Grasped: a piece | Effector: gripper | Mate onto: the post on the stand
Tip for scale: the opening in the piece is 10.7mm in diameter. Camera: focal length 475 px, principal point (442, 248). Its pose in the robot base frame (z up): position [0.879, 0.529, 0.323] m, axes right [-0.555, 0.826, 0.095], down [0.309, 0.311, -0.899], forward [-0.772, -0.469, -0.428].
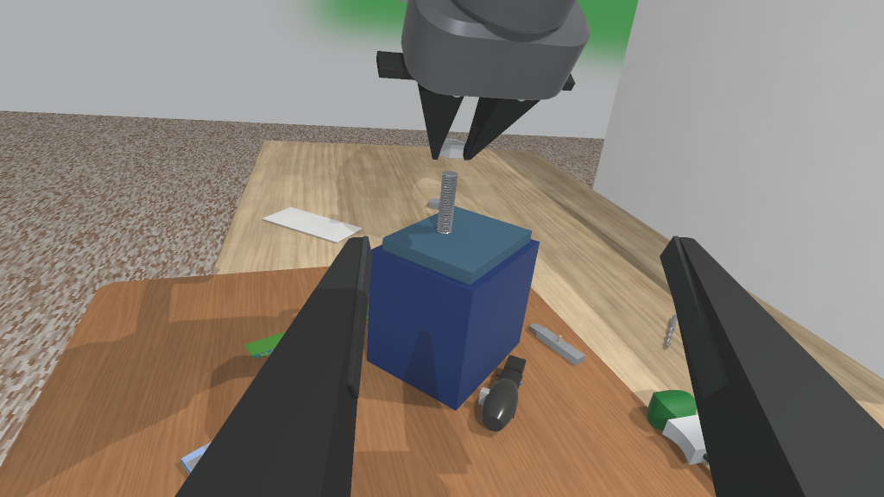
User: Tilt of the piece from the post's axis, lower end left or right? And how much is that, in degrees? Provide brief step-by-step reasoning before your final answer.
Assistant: Lower end at (449, 155)
10 mm back along its center line: (451, 139)
If it were straight, that would be at (451, 139)
The difference has a component of 0.5 px right
At about 1.61 px/mm, that's 0.5 / 1.61 = 0.3 mm
Its top leans asin(0.3 / 10) = 2° that way, so its lower end points left
So: left, 2°
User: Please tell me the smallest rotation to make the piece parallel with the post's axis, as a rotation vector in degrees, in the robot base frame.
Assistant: [2, 1, 0]
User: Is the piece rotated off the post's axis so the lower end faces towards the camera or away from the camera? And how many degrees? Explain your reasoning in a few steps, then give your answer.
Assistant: If it were straight, the piece would be seen about 76° from end-on
It's seen about 76° from end-on
Its top leans 76 - 76 = 0°
So: 0°
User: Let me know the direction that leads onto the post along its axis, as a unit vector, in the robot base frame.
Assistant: [0.00, 0.00, -1.00]
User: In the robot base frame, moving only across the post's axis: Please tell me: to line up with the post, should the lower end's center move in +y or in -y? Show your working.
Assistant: Move right ≈ 1.4 mm, along [-0.52, 0.85, 0.00]
Move away from the camera ≈ -11.3 mm, along [-0.85, -0.52, 0.00]
y: 1.4 × 0.85 + -11.3 × -0.52 = 7.1 mm
So: +y
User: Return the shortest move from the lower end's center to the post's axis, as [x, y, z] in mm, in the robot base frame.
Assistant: [8.9, 7.0, 0.0]
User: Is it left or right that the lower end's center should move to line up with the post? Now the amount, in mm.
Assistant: right, 1.4 mm
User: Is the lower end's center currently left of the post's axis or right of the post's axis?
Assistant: left
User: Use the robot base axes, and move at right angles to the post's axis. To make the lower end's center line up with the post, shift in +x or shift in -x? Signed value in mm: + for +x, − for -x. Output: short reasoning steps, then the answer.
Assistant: Move right ≈ 1.4 mm, along [-0.52, 0.85, 0.00]
Move away from the camera ≈ -11.3 mm, along [-0.85, -0.52, 0.00]
x: 1.4 × -0.52 + -11.3 × -0.85 = 8.9 mm
So: 8.9
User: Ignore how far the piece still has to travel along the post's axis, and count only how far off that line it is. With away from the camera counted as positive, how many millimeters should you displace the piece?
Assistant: -11.3 mm
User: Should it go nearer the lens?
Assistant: Yes
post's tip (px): (450, 173)
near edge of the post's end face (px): (449, 175)
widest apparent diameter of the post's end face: 15 px
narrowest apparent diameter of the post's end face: 4 px
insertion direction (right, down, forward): [-0.09, 0.90, 0.43]
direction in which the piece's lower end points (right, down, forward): [-0.12, 0.89, 0.43]
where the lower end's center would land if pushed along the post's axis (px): (448, 167)
